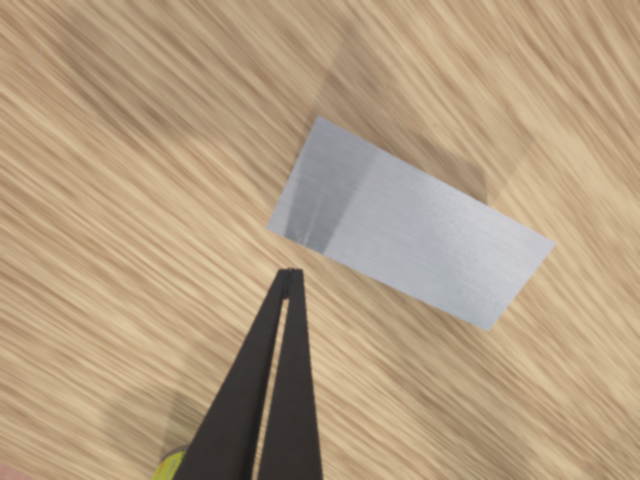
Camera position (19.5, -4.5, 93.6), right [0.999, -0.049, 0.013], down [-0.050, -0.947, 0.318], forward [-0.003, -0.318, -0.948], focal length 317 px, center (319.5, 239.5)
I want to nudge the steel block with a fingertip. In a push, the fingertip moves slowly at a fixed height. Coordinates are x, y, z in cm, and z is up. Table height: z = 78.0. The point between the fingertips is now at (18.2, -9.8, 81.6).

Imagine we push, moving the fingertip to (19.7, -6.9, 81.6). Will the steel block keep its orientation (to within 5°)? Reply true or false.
false

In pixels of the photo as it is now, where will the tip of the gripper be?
(323, 200)

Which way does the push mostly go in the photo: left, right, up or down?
up
